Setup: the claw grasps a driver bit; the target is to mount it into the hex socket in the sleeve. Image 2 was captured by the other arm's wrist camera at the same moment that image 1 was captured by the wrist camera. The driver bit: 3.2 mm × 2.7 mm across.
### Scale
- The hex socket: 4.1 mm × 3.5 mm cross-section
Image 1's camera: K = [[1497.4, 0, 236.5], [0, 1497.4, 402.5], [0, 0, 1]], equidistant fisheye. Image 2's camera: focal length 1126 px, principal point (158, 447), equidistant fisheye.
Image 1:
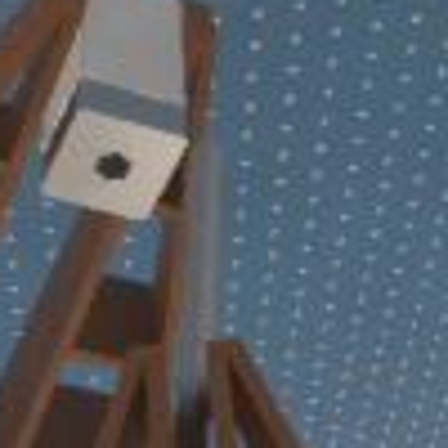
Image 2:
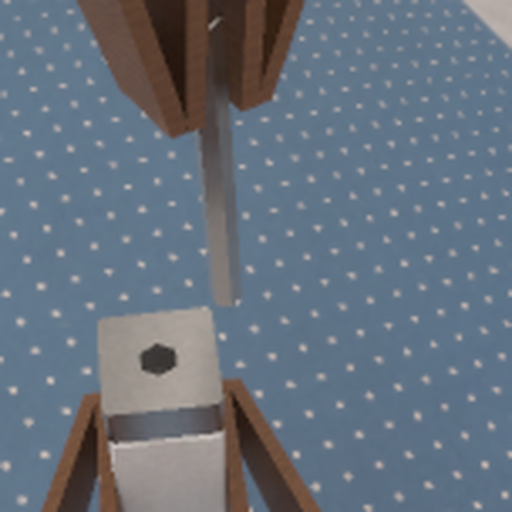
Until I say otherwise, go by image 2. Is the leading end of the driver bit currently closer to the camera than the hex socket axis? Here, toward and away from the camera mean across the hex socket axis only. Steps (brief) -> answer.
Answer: Image 2: tip at (226, 295), hex socket at (158, 359)
Image 1: tip at (206, 149), hex socket at (113, 166)
Let g be the gap along the axis, d the offset away from image 2's camera, and s the offset to the right in image 2
s ≈ 7.1 mm
In image 2 it looks 5.6 mm out along the axis: 0.62 g + 0.78 d - 0.04 s = 5.6
In image 1 it looks -1.7 mm out along the axis: 0.67 g - 0.68 d + 0.29 s = -1.7
Solving: g = 1.1 mm, d = 6.6 mm
=> no
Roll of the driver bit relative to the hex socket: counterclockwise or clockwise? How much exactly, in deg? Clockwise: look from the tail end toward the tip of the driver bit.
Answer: Unclear from this view: somewhere between 11 degrees counterclockwise and 42 degrees counterclockwise. I'd look again from closer, or from another side.
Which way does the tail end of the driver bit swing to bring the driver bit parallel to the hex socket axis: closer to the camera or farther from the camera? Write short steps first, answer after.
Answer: If it were straight, the driver bit would be seen about 41° from end-on
It's seen about 34° from end-on
Its tail end leans 41 - 34 = 7° closer to the camera, so its tip points farther from the camera
=> farther
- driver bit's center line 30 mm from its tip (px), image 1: (193, 407)
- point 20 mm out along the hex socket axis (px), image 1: (113, 315)
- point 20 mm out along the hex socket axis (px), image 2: (141, 211)
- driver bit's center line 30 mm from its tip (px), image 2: (208, 82)
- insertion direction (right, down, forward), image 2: [0.07, 0.55, 0.83]
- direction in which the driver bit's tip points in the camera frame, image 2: [0.10, 0.44, 0.89]
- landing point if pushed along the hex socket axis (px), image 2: (226, 303)
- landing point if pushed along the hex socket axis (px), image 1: (206, 141)
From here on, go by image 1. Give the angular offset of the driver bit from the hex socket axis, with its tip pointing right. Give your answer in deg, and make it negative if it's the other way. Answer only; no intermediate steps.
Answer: 5
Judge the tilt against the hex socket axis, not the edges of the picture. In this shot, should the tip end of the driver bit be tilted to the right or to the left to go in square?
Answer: It should be tilted to the left.
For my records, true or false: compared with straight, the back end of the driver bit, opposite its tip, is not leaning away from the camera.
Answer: False
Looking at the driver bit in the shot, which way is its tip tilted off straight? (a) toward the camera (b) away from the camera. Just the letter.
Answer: a
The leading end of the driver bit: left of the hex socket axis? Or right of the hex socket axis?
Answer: right
